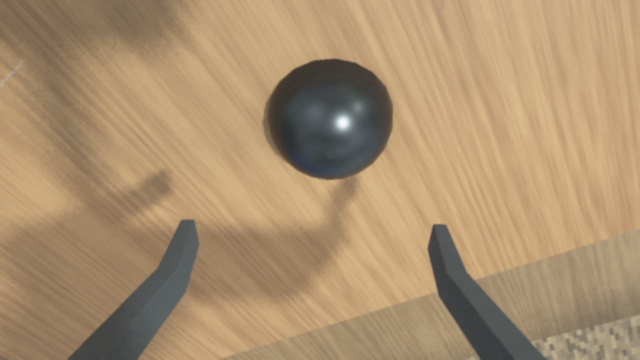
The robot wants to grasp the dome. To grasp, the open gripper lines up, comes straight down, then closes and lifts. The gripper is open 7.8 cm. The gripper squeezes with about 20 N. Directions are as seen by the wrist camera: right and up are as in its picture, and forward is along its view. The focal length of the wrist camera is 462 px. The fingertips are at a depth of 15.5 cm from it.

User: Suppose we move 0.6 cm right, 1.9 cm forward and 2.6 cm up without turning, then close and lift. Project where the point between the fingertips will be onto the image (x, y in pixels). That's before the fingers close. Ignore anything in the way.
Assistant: [329, 160]

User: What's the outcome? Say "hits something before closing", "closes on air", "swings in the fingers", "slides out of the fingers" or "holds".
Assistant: closes on air

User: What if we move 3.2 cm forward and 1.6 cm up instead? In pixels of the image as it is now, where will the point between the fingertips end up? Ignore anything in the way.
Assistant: [314, 185]

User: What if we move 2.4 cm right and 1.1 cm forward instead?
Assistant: [381, 231]
